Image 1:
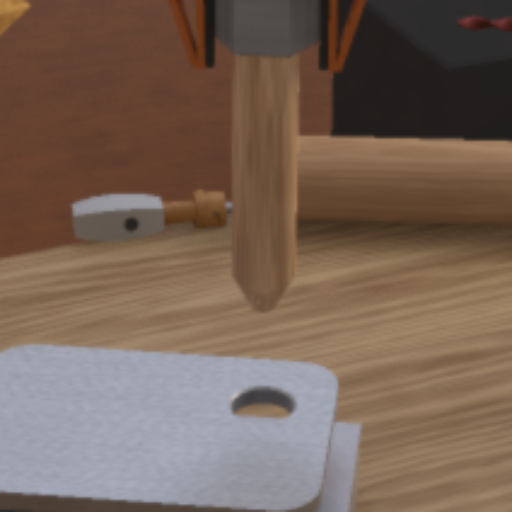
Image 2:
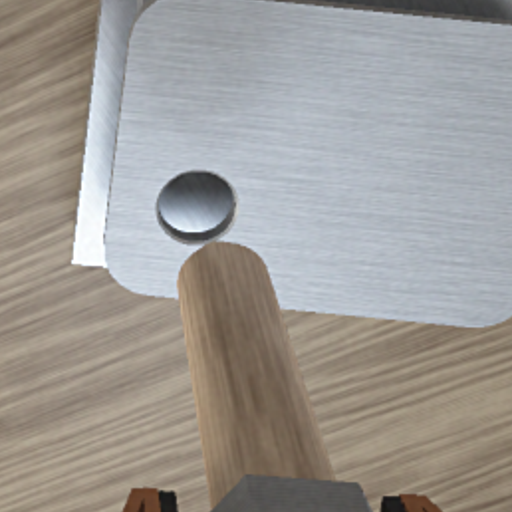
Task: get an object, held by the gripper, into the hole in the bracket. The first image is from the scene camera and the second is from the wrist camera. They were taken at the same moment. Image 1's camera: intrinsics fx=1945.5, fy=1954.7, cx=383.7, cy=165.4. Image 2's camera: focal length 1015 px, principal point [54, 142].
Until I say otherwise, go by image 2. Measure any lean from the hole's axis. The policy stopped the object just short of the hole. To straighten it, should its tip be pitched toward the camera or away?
Its tip should be pitched away from the camera.
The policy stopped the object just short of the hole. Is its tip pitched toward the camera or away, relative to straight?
Its tip is pitched toward the camera.
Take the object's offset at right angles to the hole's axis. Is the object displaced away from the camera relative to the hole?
No
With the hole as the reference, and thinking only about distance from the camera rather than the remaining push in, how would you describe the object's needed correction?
Further from the camera
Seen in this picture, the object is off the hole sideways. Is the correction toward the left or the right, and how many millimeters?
Toward the left, 1.2 mm
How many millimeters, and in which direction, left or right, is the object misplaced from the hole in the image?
1.2 mm, right
